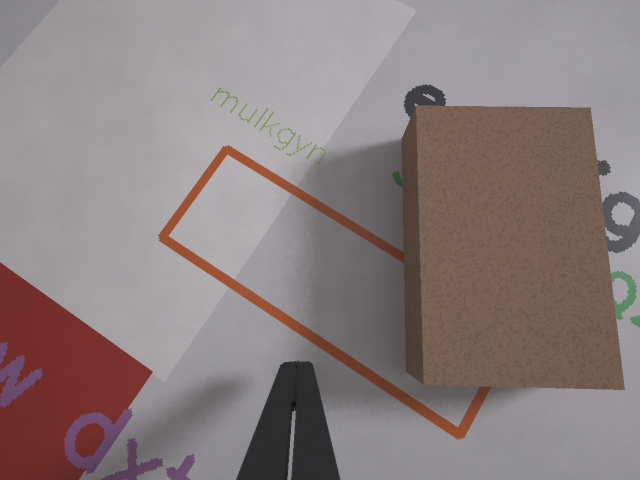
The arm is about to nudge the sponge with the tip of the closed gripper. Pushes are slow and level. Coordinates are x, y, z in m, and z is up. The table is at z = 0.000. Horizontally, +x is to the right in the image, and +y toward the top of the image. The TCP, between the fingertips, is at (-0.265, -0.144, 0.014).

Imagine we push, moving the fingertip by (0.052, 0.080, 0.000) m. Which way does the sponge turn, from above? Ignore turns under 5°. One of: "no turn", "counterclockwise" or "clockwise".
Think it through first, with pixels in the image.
The push goes from (297, 365) to (441, 137).
In the image, it goes mostly up.
The center of mass is at (495, 244).
The push's line passes left of the center of mass.
Pushing up, left of the center of mass, turns it clockwise.
Answer: clockwise
